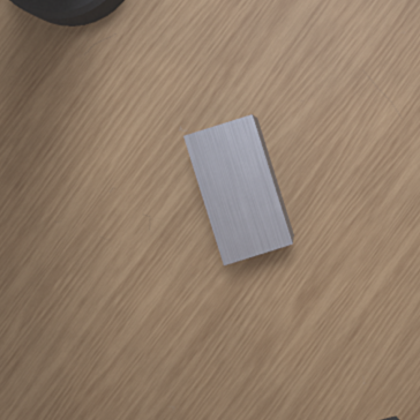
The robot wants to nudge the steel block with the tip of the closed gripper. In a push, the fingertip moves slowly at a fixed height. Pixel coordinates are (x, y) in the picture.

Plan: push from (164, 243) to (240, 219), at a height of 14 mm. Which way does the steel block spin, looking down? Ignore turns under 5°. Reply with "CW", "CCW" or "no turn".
CCW

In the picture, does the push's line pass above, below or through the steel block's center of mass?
Below it

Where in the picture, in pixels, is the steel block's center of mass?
(241, 188)
